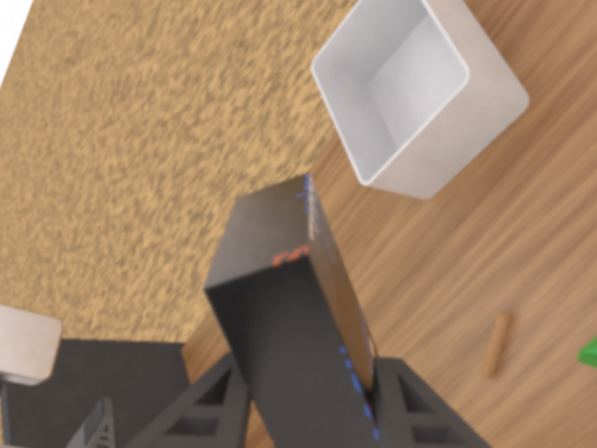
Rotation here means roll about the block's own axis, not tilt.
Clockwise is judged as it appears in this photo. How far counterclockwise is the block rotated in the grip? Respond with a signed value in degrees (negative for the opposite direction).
23
